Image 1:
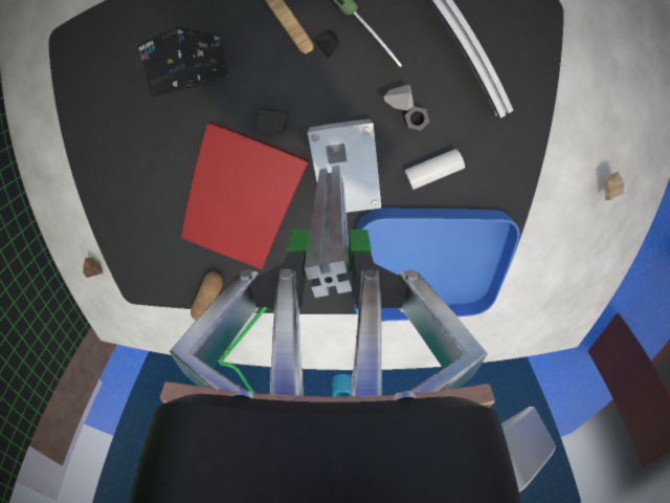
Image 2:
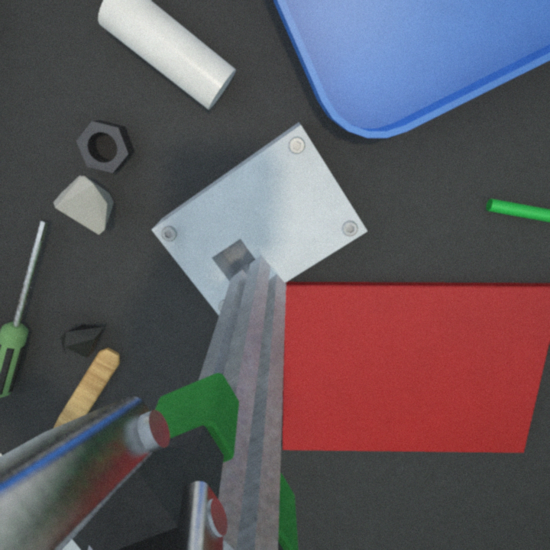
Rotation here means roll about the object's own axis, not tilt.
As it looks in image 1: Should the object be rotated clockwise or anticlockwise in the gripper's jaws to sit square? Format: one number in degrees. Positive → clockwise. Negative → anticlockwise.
13
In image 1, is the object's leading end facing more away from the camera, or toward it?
away
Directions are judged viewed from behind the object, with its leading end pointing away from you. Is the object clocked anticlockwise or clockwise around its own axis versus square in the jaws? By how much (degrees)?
anticlockwise, 13 degrees
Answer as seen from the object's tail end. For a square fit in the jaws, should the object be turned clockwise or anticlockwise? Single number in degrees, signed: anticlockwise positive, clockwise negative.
-13
